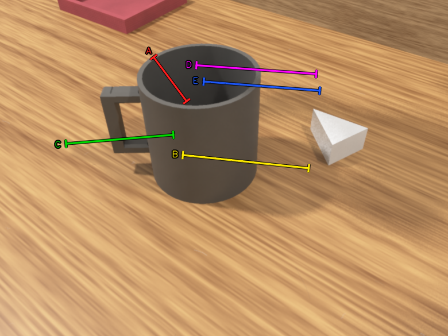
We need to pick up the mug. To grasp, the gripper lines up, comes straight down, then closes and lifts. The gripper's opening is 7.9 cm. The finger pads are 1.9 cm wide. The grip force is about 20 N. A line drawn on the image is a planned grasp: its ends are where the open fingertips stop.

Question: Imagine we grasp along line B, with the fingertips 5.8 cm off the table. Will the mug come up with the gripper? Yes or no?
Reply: No
